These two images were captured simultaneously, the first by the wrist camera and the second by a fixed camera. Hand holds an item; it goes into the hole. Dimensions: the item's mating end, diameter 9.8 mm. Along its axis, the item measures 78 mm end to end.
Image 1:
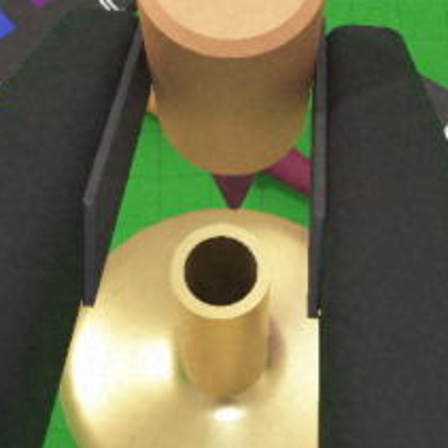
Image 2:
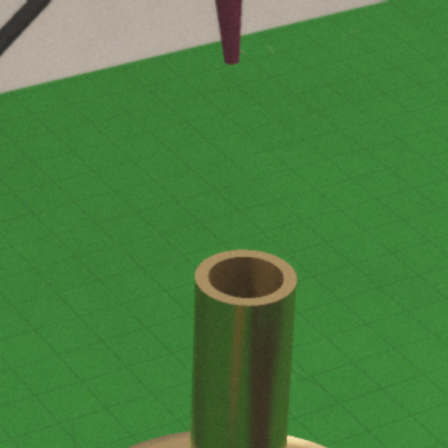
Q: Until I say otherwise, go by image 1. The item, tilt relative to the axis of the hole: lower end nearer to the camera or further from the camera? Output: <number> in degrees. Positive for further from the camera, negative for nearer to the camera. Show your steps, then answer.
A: If it were straight, the item would be seen about 22° from end-on
It's seen about 13° from end-on
Its tail end leans 22 - 13 = 9° nearer to the camera, so its lower end points further from the camera
So: 9
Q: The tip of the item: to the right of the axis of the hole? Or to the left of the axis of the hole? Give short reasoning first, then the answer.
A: Lower end at (234, 202), hole at (220, 270)
Gap along the axis ≈ 32.2 mm
Pushed straight in, it lands at (236, 287)
Its miss has a component of 14.6 px to the right
Scale that way ≈ 7.2 px/mm
Offset = 14.6 / 7.2 = 2.0 mm
So: right
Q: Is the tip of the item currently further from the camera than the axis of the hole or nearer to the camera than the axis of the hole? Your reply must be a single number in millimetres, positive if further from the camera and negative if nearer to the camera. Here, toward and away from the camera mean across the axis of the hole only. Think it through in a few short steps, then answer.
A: Image 1: lower end at (234, 202), hole at (220, 270)
Image 2: lower end at (231, 61), hole at (246, 277)
Let g be the gap along the axis, d the offset away from image 1's camera, and s the offset to the right in image 1
s ≈ 2.0 mm
In image 1 it looks 8.1 mm out along the axis: 0.33 g + 0.94 d - 0.01 s = 8.1
In image 2 it looks 27.6 mm out along the axis: 0.84 g - 0.45 d - 0.3 s = 27.6
Solving: g = 32.2 mm, d = -2.6 mm
So: -2.6
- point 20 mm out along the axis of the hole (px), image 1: (218, 219)
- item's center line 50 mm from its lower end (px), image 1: (232, 78)
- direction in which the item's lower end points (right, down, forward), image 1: [-0.08, 0.25, 0.97]
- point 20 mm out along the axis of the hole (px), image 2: (251, 149)
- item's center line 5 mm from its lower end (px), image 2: (230, 24)
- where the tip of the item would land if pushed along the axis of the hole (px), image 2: (223, 272)
